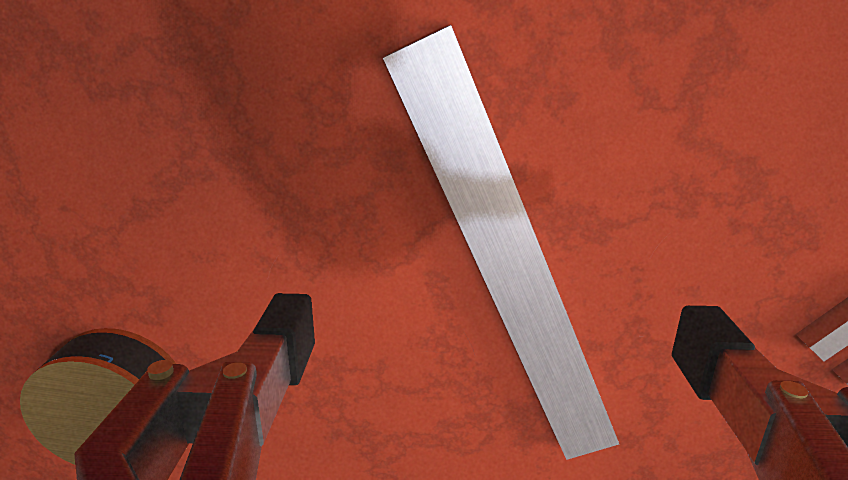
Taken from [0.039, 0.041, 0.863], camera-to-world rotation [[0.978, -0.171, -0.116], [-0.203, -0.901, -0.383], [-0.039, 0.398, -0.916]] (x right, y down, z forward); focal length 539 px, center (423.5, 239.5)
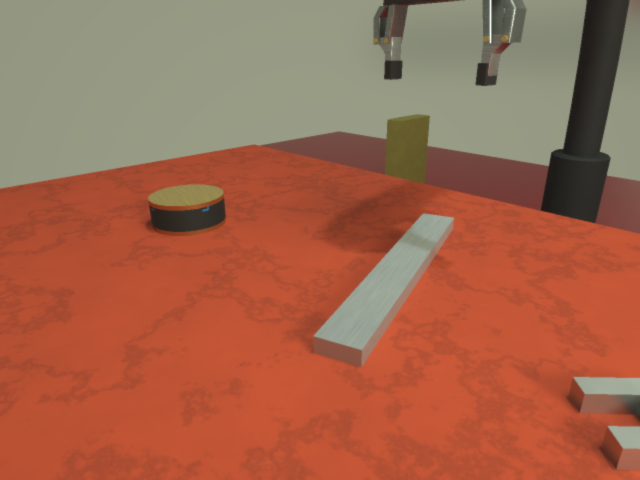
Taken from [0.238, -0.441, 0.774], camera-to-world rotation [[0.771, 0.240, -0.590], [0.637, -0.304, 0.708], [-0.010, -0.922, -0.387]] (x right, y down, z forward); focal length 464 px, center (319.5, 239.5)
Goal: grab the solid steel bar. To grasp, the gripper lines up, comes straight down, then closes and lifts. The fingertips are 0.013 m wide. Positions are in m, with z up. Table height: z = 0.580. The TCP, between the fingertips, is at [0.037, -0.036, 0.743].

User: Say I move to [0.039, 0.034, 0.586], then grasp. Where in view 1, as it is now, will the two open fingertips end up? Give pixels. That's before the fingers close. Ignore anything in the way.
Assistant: [351, 20] and [549, 23]

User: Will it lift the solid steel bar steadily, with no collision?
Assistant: No

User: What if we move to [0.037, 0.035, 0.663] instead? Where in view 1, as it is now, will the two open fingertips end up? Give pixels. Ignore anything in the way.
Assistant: [308, 25] and [580, 28]

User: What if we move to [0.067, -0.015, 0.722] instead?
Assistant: [413, 199] and [759, 207]

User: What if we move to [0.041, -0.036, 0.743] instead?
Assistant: [326, 319] and [691, 330]
